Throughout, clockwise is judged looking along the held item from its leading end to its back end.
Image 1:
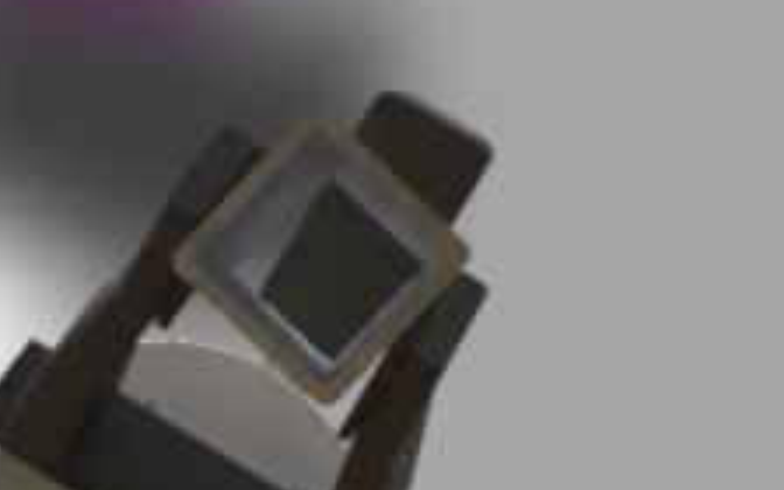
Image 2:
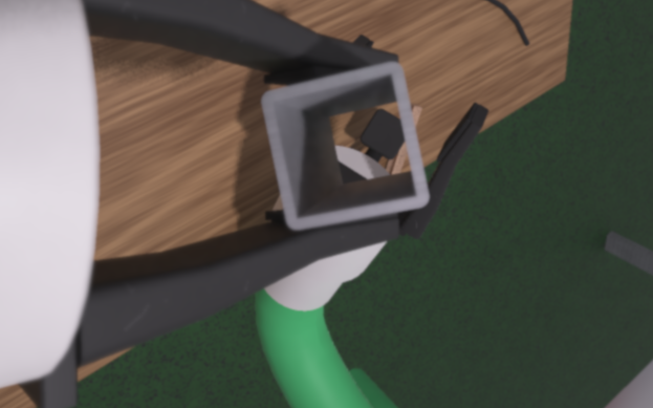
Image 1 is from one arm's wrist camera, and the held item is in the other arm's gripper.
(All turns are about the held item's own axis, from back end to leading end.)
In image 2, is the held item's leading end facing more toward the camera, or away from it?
Away
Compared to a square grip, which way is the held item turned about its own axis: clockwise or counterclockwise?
Clockwise
